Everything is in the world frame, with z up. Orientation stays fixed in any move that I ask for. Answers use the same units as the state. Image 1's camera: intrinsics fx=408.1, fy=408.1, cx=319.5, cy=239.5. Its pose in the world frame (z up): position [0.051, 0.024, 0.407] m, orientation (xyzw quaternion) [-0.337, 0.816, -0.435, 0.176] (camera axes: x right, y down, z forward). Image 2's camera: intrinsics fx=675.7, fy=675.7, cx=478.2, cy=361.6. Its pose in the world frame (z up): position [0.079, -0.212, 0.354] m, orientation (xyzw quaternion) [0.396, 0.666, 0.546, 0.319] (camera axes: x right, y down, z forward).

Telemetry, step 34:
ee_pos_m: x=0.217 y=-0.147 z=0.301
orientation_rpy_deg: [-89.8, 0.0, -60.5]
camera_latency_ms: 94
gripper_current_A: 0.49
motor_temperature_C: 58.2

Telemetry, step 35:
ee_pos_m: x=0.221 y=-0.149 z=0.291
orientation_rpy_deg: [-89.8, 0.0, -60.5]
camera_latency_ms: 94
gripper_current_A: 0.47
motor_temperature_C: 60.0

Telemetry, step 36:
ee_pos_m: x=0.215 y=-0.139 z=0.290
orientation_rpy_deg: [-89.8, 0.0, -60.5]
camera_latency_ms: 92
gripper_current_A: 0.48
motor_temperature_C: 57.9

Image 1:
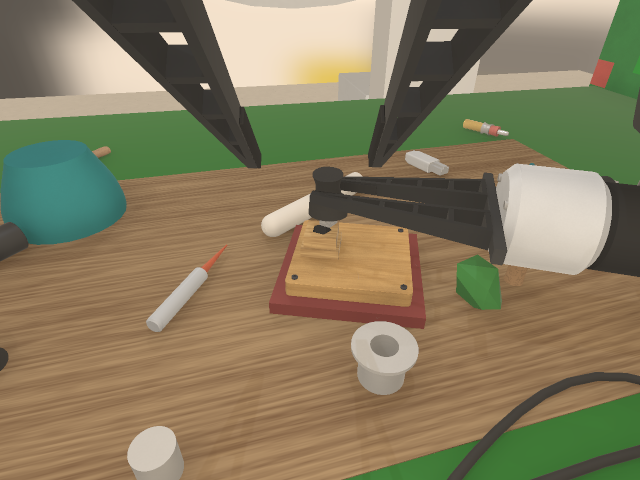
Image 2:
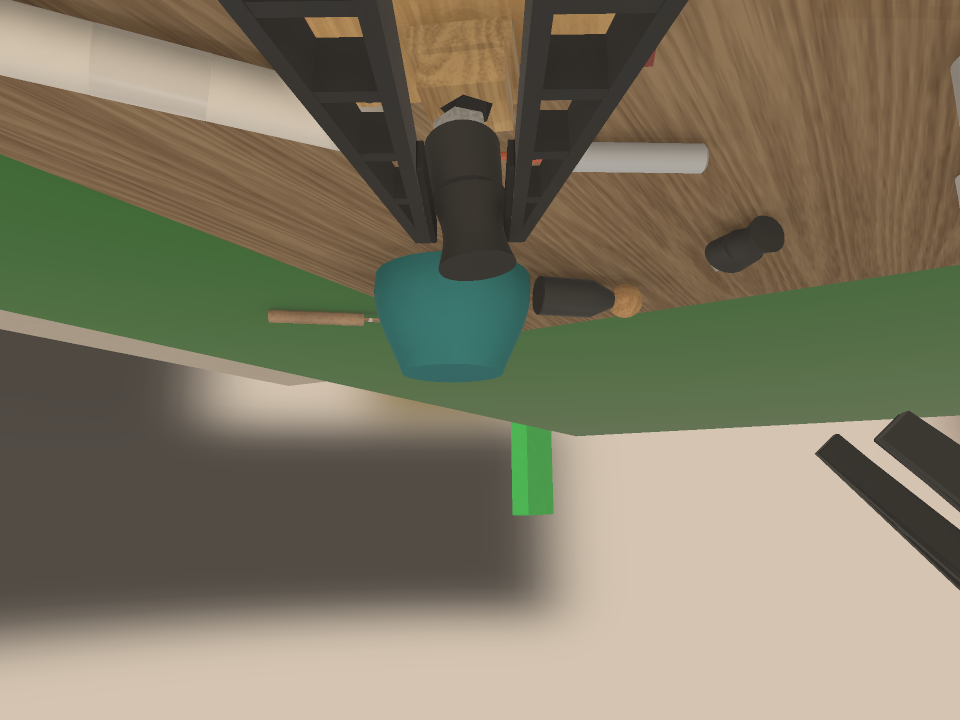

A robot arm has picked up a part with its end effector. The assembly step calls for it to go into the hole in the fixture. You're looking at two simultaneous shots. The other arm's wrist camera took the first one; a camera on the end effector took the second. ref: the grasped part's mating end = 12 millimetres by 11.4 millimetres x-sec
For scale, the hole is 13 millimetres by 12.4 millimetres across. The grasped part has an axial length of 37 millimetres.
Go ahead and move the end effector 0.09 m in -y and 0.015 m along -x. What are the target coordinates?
x=0.200 y=-0.229 z=0.290
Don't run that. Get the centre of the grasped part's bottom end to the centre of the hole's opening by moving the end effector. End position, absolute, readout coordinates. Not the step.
x=0.217 y=-0.135 z=0.285
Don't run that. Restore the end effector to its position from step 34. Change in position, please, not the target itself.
x=0.002 y=-0.008 z=0.011
